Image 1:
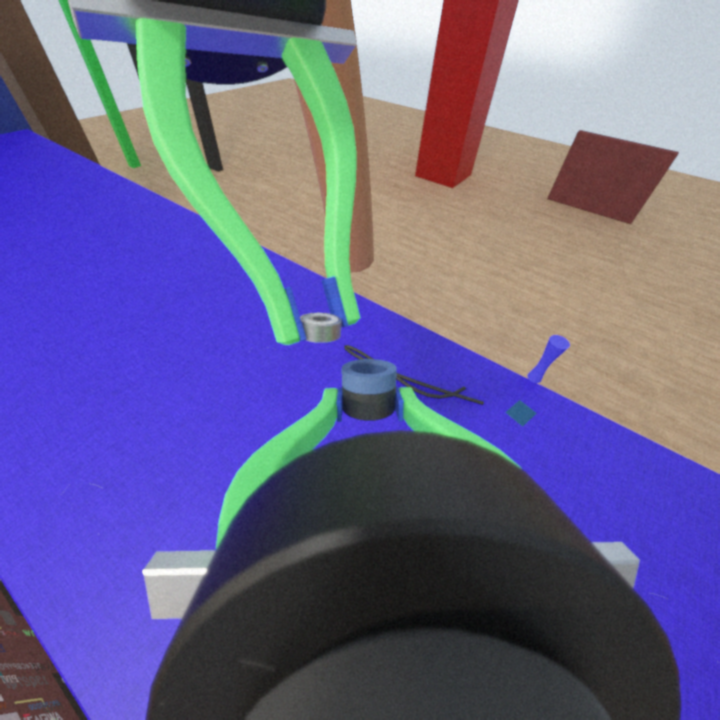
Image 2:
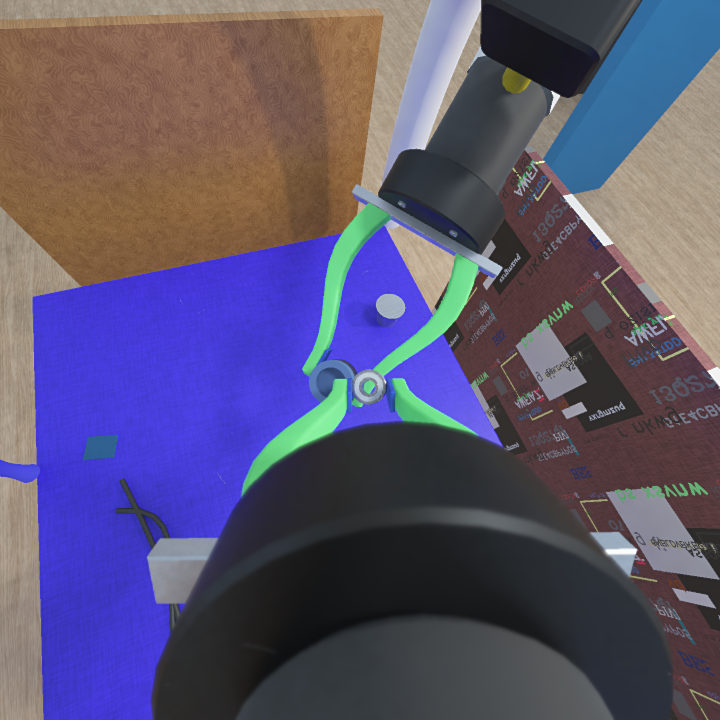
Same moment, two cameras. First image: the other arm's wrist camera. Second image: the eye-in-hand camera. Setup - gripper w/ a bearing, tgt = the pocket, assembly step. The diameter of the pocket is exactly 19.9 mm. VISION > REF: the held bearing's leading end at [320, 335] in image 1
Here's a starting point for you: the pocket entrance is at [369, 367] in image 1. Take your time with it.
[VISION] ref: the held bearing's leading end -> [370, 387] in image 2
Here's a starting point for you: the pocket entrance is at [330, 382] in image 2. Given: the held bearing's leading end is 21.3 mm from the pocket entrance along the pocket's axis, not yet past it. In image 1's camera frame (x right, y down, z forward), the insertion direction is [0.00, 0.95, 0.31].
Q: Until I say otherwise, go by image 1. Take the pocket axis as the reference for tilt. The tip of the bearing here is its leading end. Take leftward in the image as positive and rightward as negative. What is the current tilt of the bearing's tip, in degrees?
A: 4°
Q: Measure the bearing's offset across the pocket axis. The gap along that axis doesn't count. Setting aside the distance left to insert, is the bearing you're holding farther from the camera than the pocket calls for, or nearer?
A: Nearer
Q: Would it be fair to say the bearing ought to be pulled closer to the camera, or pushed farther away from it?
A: pushed
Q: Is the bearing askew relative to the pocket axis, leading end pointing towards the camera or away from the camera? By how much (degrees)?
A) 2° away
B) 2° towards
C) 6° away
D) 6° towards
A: C
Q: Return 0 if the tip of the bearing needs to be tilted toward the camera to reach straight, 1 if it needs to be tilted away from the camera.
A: 0
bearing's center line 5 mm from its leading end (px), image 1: [320, 324]
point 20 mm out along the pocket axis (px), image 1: [369, 330]
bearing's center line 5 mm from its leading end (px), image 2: [369, 387]
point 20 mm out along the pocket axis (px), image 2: [322, 386]
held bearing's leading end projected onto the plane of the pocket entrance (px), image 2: [374, 382]
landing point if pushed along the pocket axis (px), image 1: [321, 378]
